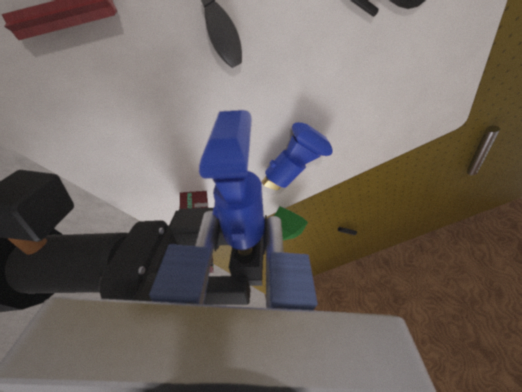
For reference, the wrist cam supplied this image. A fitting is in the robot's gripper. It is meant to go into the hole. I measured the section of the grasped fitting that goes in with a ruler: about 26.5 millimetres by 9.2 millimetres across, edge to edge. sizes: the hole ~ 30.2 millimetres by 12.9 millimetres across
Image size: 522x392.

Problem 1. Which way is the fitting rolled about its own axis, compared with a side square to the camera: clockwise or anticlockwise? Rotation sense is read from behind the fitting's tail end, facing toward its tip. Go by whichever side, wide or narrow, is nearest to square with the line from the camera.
clockwise
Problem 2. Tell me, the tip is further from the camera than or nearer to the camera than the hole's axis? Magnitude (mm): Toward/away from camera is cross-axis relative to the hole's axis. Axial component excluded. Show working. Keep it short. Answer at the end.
Tip at (245, 239), hole at (246, 243)
Gap along the axis ≈ 0.9 mm
Pushed straight in, it lands at (246, 240)
Its miss has a component of 2.7 px further from the camera
Scale that way ≈ 1.16 px/mm
Offset = 2.7 / 1.16 = 2.3 mm
Final answer: 2.3 mm further
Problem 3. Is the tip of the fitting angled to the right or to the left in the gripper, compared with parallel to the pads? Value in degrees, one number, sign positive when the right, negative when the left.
10
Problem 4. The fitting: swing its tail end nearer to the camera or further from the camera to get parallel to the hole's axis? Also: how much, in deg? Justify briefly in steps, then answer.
Tip at (245, 239)
50 mm back along its center line: (236, 181)
If it were straight, that would be at (234, 180)
The difference has a component of 1.2 px nearer to the camera
At about 1.07 px/mm, that's 1.2 / 1.07 = 1.1 mm
Its tail end leans asin(1.1 / 50) = 1° that way, so its tip points further from the camera
Final answer: 1° further
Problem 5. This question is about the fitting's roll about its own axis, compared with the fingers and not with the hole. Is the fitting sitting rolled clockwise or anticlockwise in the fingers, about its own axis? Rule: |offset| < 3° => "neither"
neither
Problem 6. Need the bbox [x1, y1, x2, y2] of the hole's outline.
[235, 226, 256, 262]
